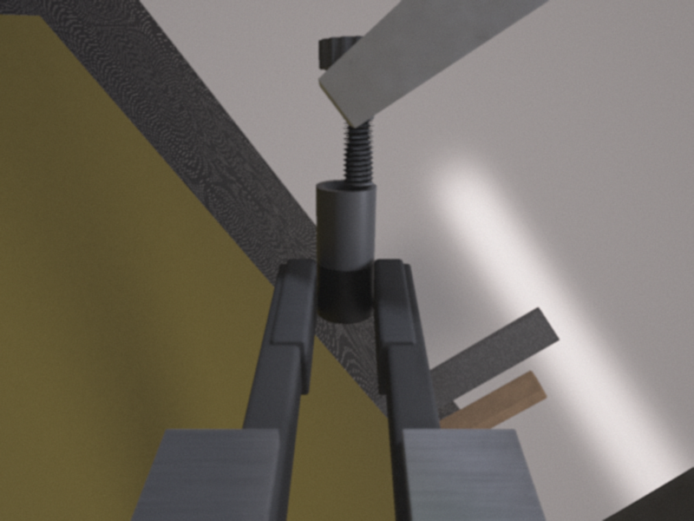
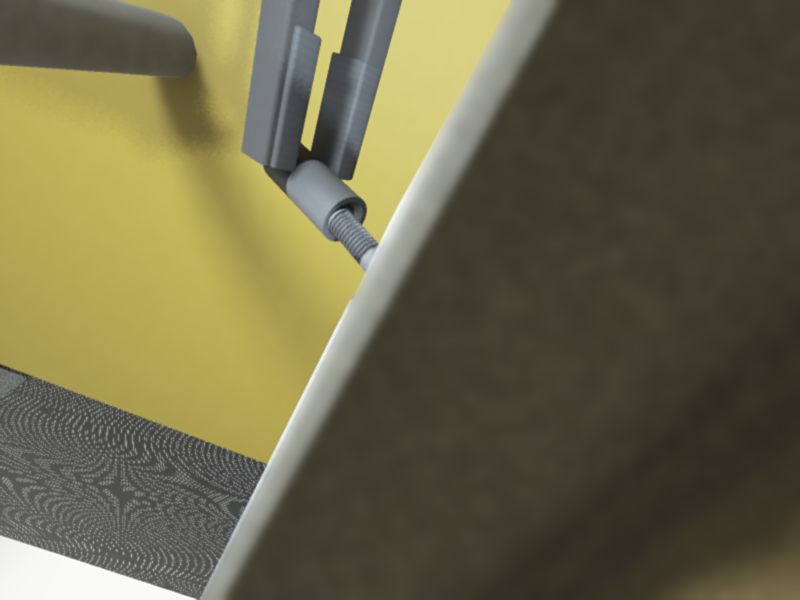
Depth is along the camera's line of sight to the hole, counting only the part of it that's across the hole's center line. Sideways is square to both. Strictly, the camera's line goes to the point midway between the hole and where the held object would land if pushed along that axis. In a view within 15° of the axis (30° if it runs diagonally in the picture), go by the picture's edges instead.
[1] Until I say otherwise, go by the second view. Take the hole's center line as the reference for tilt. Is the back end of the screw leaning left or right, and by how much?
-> Left, 4°
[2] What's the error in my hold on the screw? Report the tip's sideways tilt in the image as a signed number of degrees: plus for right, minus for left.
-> 4°
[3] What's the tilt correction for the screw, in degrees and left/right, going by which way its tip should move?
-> 4° left
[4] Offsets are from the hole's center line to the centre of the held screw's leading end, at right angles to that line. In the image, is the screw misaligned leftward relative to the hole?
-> Yes
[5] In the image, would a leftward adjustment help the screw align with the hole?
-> No
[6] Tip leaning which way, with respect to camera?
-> Toward the camera.
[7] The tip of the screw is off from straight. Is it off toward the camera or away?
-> toward
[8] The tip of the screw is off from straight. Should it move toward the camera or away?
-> away
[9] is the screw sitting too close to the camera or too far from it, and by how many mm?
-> too close to the camera, 2.8 mm
